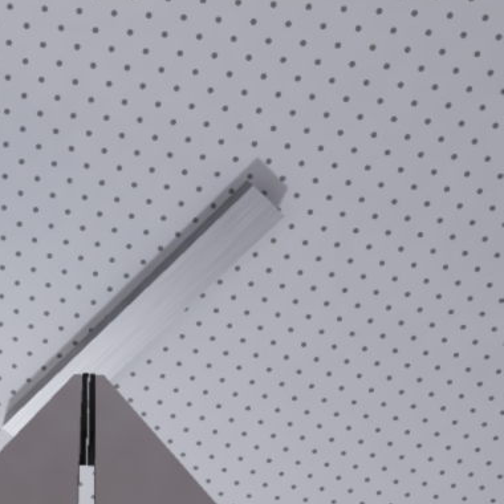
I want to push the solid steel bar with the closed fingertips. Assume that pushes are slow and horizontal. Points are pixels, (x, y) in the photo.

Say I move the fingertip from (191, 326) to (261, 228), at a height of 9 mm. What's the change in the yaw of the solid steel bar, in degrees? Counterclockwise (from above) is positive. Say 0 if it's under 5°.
0
